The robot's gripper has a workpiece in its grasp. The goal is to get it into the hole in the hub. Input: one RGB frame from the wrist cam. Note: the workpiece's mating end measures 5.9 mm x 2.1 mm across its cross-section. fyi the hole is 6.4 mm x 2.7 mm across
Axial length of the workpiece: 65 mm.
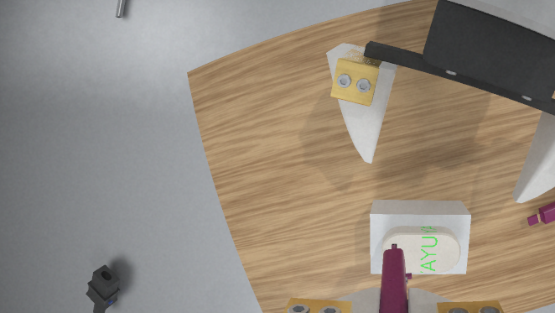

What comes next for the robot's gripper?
Turn the workpiece 9° clockwise, as seen from its tail end. Move the workpiece 4.6 mm away from the viewer. Then slide it straight in.
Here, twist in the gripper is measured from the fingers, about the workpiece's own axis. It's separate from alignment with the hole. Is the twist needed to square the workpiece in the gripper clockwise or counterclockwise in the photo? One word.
clockwise
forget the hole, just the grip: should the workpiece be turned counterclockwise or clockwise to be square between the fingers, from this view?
clockwise
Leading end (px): (394, 249)
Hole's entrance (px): (394, 249)
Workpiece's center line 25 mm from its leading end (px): (394, 272)
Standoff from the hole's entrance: 11.3 mm
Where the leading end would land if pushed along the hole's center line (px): (394, 241)
